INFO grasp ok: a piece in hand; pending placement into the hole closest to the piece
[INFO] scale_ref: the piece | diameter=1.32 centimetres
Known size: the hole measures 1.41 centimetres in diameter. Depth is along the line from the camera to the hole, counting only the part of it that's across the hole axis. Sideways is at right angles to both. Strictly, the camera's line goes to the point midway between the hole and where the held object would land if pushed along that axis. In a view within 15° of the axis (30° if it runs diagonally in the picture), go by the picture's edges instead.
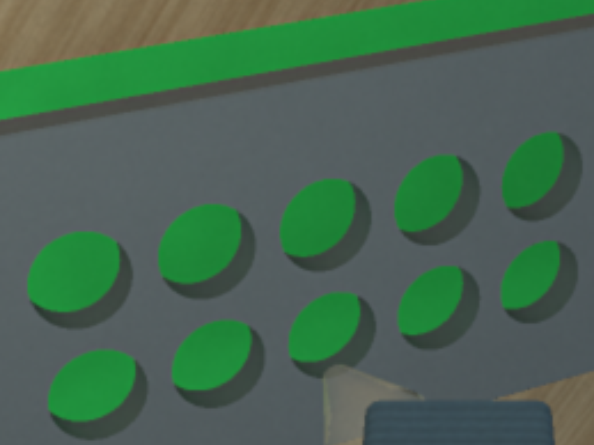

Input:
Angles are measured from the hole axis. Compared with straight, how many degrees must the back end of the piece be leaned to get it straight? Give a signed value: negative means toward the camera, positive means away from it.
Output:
-7°
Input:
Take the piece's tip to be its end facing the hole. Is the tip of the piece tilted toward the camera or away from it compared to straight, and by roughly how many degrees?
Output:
Toward the camera, 7°
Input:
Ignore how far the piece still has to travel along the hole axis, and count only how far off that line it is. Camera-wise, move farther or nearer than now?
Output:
Farther
